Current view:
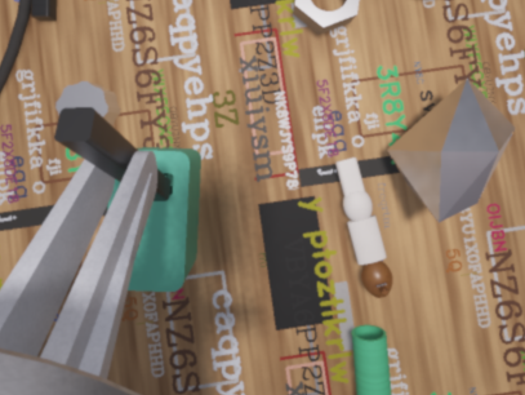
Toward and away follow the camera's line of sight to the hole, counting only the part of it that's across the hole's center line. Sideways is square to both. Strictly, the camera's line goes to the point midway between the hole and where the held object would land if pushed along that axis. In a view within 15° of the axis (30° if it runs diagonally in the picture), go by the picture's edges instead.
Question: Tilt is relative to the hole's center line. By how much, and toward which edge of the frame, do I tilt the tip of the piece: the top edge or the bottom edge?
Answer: 20° toward the top edge
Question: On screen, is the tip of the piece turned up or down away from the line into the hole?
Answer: down
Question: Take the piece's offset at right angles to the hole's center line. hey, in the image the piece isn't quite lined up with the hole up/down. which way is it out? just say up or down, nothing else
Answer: down
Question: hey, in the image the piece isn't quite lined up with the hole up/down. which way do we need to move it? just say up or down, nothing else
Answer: up
